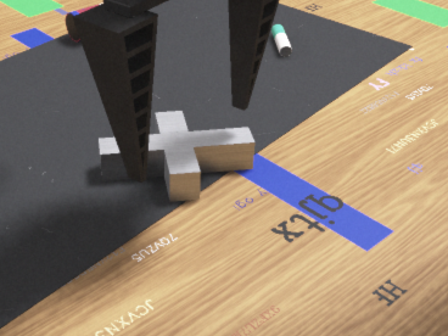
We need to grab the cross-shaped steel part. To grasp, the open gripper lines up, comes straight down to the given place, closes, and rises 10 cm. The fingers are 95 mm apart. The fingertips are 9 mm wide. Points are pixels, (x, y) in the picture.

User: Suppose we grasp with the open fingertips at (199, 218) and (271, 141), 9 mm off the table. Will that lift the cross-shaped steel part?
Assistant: No.
